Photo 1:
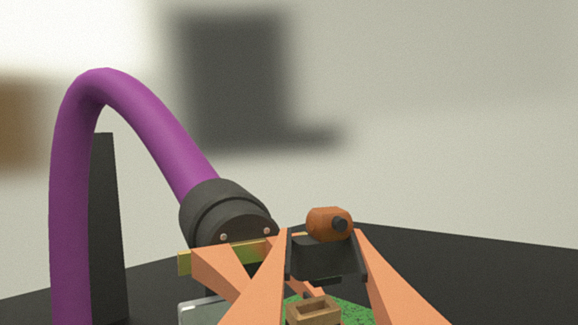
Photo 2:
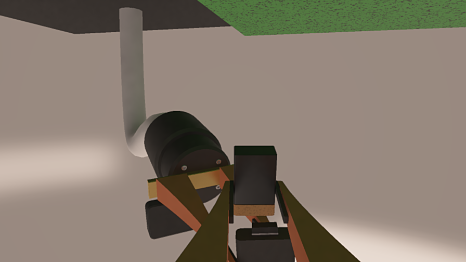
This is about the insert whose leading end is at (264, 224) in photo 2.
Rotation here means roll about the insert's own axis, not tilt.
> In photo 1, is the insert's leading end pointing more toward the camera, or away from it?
away
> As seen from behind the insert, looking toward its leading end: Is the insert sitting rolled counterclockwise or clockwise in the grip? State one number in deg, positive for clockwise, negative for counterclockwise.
-27
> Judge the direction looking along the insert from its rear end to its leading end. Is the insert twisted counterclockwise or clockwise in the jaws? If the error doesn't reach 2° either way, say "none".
counterclockwise
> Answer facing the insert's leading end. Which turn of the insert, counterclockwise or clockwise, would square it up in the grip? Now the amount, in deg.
counterclockwise, 27°
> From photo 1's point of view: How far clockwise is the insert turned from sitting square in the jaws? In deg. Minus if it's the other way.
-27
